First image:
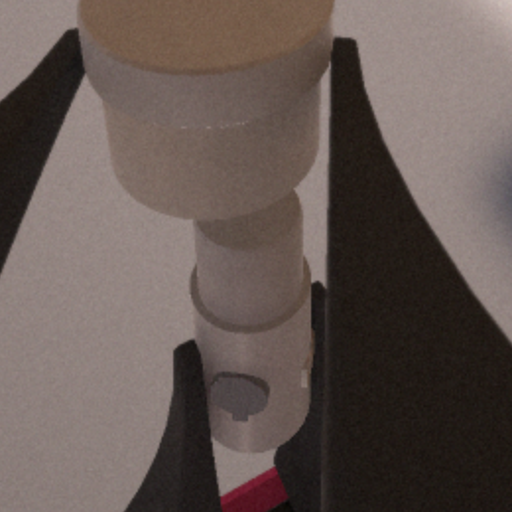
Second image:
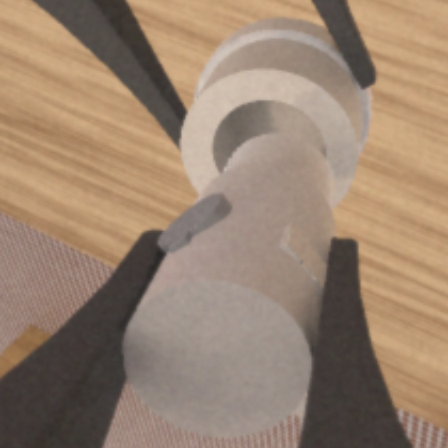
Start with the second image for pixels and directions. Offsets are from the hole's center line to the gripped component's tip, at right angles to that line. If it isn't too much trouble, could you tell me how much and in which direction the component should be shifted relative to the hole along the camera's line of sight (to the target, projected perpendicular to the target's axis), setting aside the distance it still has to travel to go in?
2.7 mm away from the camera

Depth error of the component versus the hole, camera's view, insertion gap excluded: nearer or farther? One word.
nearer

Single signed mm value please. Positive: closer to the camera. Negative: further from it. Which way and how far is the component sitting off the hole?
2.7

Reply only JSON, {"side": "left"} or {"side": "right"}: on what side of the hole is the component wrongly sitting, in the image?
{"side": "right"}

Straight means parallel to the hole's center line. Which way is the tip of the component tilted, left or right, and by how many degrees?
Right, 2 degrees

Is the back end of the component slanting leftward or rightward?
It slants leftward.

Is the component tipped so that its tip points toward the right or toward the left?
Its tip points toward the right.

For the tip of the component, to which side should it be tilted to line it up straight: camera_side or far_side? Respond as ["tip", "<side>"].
["tip", "camera_side"]
